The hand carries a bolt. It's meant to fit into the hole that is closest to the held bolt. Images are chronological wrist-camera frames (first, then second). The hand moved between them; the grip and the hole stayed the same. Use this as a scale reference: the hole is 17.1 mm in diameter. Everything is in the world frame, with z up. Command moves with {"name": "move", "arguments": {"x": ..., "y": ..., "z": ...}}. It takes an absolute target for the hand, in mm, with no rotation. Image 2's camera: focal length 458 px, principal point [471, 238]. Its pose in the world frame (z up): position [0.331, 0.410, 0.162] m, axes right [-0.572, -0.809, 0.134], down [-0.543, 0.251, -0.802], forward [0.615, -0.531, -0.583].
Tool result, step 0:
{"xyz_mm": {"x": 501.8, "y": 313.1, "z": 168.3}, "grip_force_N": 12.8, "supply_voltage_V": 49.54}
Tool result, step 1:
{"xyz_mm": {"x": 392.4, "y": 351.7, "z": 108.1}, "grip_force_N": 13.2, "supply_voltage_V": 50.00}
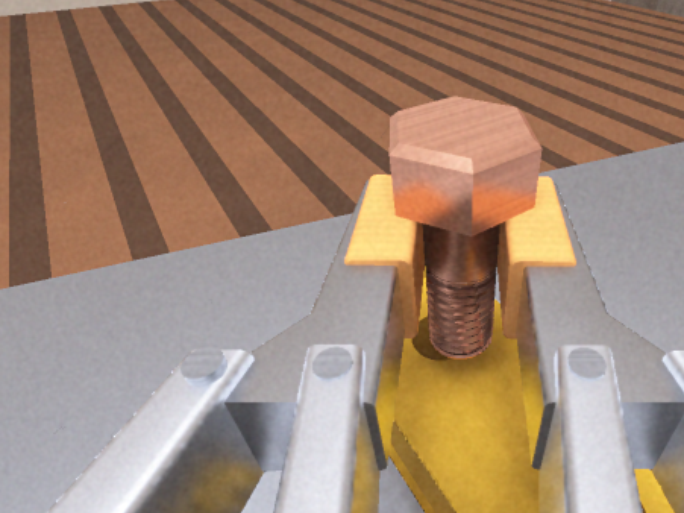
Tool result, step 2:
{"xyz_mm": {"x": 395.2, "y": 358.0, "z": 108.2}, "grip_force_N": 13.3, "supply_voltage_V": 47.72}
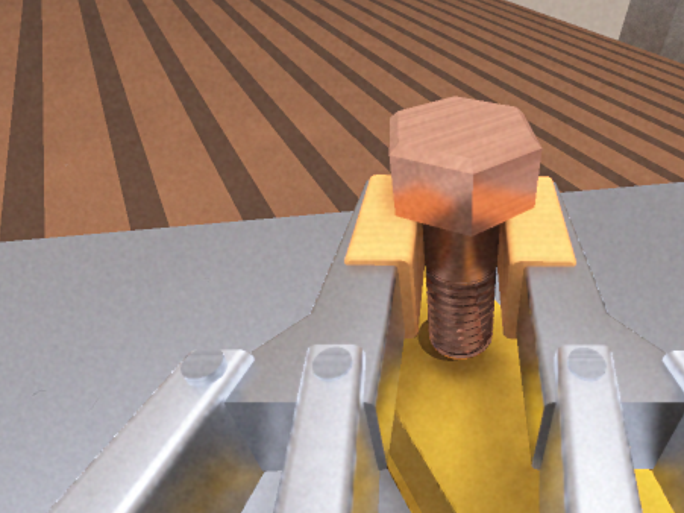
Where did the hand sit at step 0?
{"x": 501.8, "y": 313.1, "z": 168.3}
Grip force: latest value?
13.3 N
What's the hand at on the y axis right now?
358.0
